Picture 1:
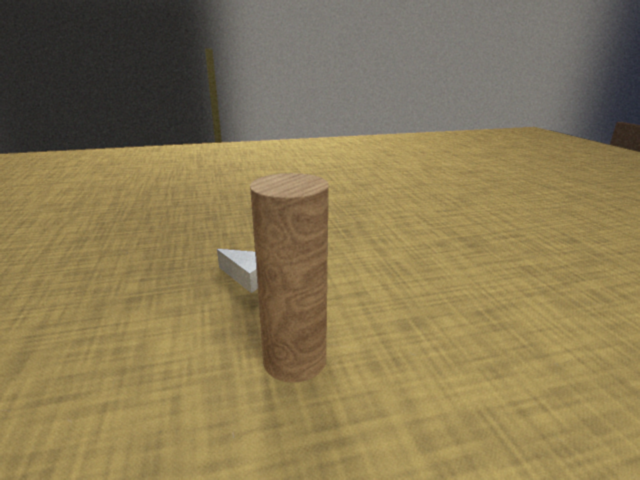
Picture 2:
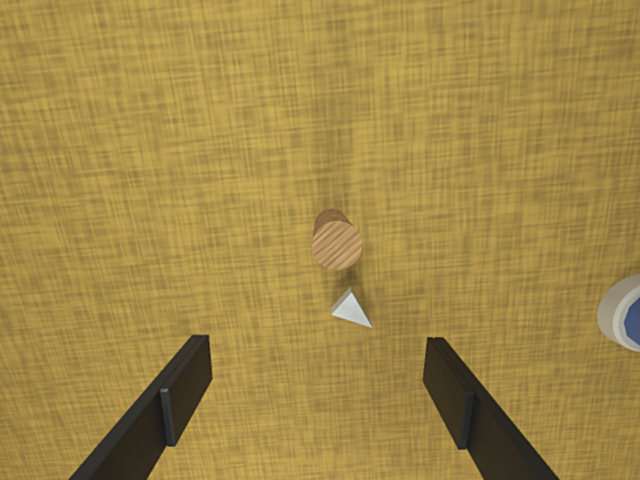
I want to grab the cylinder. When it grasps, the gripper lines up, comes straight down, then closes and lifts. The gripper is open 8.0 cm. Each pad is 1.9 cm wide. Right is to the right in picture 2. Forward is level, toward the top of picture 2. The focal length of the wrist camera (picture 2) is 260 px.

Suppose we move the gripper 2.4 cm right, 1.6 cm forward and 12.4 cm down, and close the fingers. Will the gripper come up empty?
No
